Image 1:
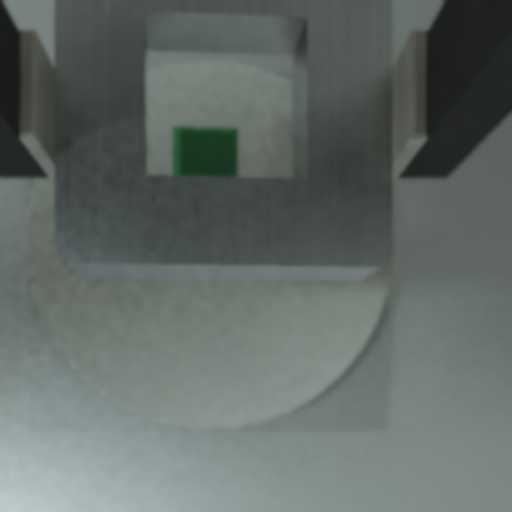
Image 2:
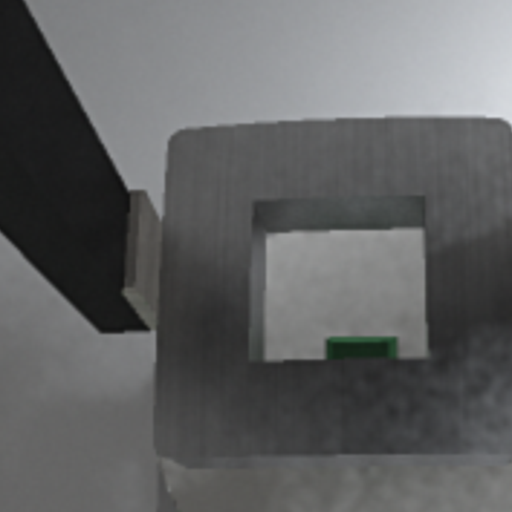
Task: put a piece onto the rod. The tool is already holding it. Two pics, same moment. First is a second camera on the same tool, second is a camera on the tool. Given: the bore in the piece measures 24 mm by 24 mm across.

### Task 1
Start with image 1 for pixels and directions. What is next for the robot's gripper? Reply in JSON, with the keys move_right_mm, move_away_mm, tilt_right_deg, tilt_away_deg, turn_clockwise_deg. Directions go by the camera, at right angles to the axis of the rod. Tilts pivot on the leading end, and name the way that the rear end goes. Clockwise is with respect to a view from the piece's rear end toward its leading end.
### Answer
{"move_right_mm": -1.6, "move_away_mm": 3.5, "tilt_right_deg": 0, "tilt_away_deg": 0, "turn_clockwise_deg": 0}
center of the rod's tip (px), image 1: (205, 156)
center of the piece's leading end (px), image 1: (220, 126)
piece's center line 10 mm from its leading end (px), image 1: (225, 101)
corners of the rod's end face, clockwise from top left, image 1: (180, 130), (231, 132), (231, 183), (180, 182)
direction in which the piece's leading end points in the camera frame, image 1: [-0.07, 0.00, 1.00]
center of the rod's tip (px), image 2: (361, 368)
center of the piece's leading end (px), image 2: (344, 302)
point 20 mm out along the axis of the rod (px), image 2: (354, 338)
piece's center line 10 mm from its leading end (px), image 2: (339, 280)
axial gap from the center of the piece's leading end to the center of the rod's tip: 27 mm
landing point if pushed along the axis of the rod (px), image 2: (355, 349)
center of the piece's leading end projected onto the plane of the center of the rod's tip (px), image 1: (210, 175)
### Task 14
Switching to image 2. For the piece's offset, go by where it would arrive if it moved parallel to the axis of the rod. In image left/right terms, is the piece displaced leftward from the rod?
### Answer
Yes
